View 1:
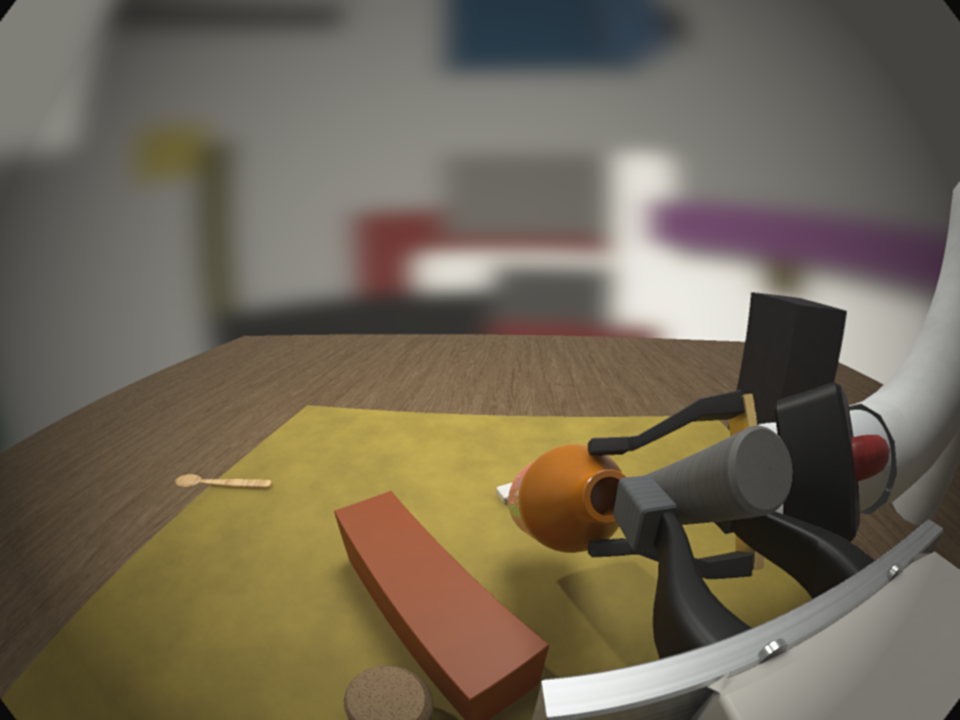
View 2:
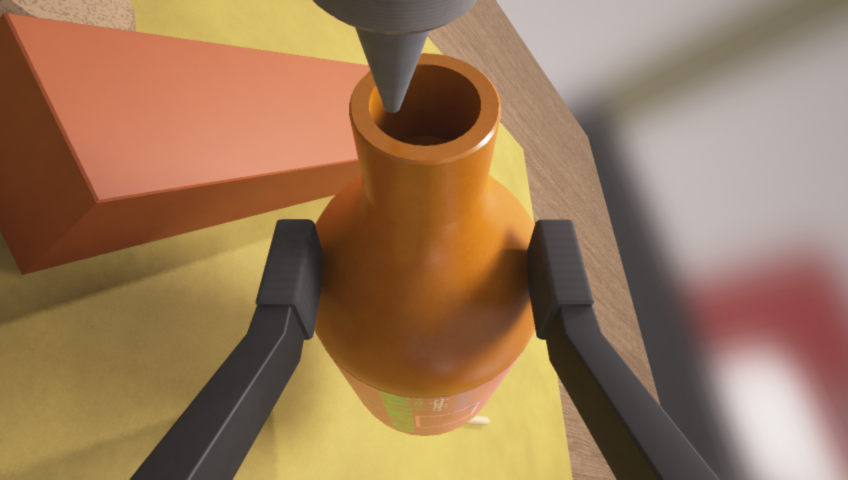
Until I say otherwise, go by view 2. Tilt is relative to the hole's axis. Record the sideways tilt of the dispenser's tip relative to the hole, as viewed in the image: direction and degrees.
Left, 4°

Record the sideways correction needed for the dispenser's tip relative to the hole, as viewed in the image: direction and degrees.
Right, 4°

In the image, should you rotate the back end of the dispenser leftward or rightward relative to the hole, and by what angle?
Leftward, 4°

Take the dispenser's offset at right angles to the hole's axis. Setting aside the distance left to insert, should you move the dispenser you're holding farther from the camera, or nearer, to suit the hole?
Farther

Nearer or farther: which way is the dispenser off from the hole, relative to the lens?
Nearer

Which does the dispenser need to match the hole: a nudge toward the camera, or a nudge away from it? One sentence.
It needs a nudge away from the camera.

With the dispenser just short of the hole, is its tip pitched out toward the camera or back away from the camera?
Out toward the camera

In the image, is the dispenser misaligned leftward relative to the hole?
Yes

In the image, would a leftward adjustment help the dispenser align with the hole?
No

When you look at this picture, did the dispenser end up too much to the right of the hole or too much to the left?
left
